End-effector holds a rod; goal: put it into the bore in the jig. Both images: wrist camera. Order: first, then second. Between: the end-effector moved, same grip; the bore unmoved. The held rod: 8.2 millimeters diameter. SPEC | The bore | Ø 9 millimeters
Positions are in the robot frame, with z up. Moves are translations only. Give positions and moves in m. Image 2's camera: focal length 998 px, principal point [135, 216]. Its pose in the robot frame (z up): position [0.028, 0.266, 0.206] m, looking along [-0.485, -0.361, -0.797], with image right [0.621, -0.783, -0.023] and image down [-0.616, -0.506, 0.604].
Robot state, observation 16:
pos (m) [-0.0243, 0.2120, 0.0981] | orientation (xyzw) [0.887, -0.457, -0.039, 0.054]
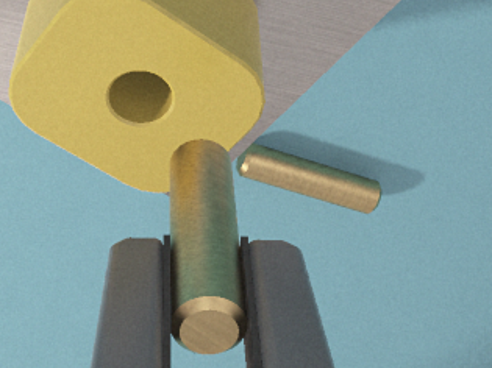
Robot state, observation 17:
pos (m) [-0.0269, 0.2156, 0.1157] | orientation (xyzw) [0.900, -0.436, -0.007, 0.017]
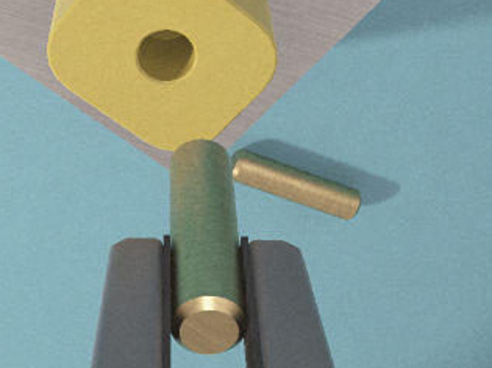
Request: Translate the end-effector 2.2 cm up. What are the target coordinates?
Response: [-0.0269, 0.2156, 0.1377]

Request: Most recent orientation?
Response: [0.900, -0.436, -0.007, 0.017]

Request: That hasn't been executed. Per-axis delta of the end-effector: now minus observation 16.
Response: [-0.0026, 0.0036, 0.0176]

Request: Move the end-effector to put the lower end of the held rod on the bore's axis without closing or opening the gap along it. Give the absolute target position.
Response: [-0.0295, 0.2192, 0.1157]
